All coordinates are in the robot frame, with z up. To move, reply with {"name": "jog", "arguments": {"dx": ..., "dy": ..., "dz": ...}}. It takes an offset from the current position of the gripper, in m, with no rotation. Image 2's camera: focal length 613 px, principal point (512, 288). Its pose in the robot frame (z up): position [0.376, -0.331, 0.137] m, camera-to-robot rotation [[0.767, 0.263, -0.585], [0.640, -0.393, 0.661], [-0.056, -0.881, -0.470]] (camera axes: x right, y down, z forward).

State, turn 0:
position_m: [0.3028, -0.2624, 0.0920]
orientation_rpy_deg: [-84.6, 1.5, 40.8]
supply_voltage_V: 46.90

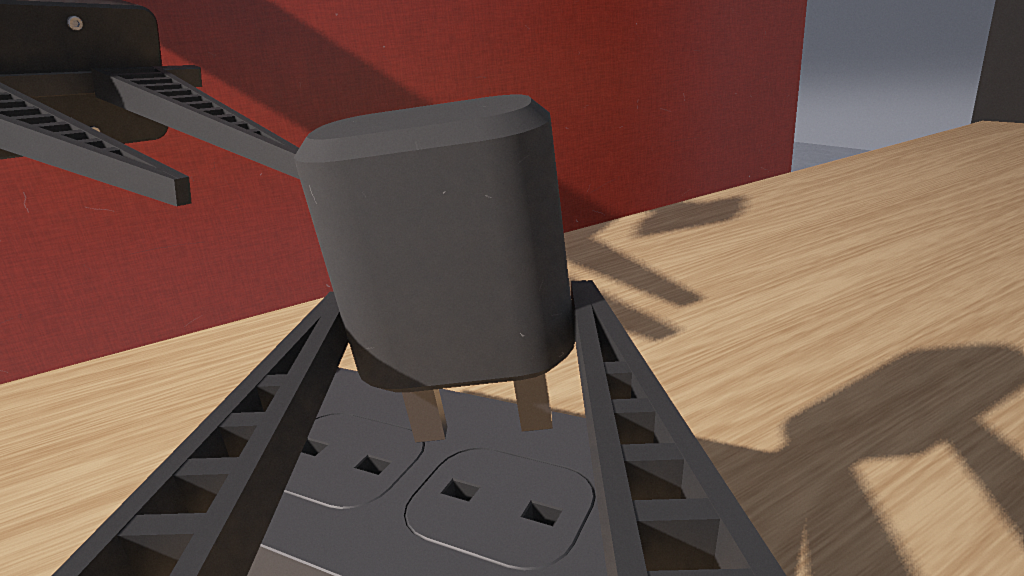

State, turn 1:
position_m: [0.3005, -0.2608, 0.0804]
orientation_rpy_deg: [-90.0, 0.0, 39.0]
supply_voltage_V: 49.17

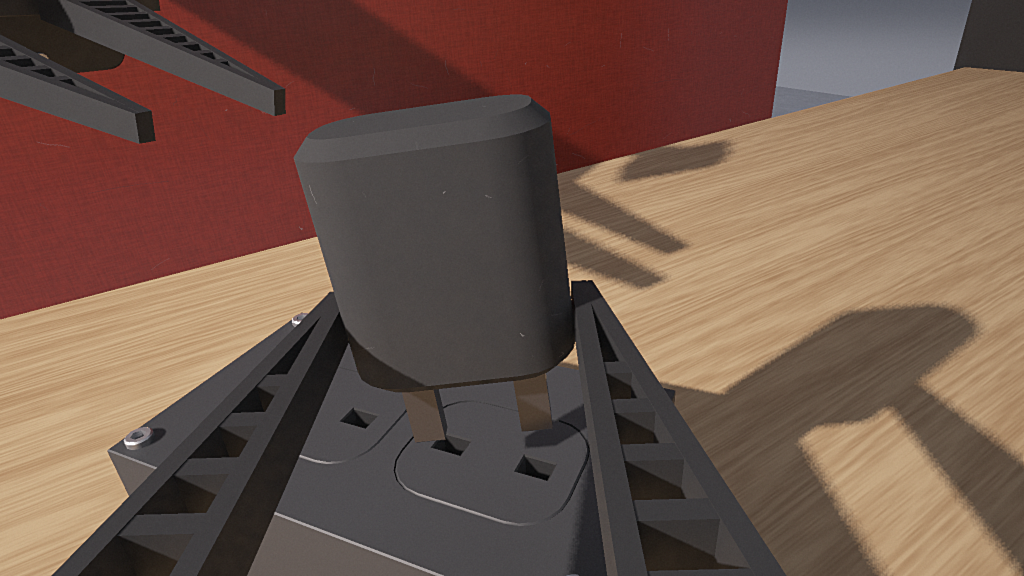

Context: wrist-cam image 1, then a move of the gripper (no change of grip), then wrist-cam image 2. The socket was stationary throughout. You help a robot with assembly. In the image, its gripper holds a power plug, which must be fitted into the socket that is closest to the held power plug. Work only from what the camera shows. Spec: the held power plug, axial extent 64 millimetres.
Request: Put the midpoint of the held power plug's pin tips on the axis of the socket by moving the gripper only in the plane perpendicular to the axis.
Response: {"name": "jog", "arguments": {"dx": -0.0070, "dy": 0.0087, "dz": 0.0000}}
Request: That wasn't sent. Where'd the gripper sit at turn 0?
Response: [0.3028, -0.2624, 0.0920]
